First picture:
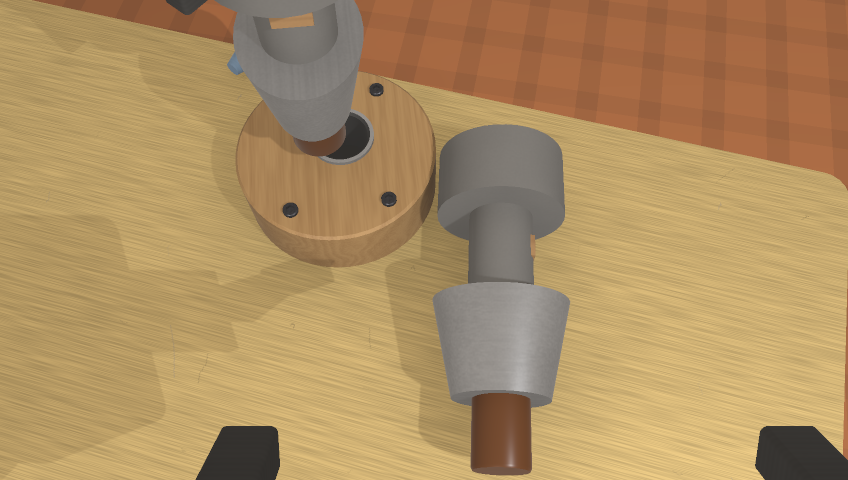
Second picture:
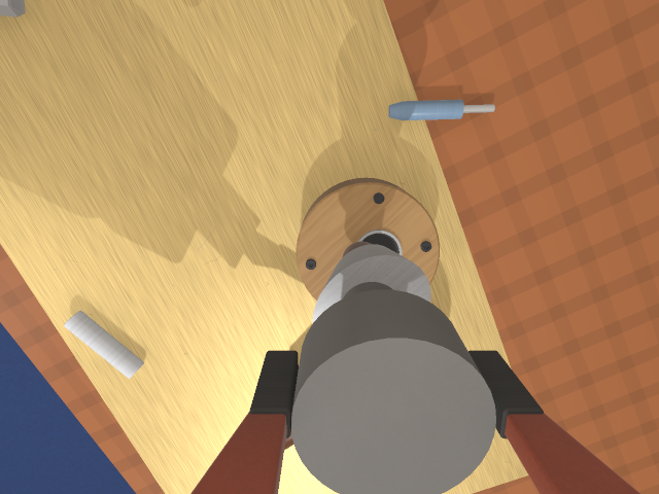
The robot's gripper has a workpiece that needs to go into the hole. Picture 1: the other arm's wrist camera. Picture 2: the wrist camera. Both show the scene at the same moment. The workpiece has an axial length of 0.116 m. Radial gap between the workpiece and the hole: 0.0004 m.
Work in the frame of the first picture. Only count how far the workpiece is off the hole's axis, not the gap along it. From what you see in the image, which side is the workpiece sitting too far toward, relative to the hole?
The left

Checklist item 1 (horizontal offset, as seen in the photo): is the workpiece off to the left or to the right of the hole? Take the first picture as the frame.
Left

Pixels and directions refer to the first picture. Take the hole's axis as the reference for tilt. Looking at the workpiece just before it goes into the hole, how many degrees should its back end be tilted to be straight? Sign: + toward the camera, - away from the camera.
-2°

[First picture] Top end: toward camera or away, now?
toward

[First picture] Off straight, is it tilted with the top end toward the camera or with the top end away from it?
Top toward

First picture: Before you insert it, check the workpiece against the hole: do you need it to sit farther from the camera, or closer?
Farther

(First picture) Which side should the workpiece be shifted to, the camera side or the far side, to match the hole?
The far side, 5.9 mm.
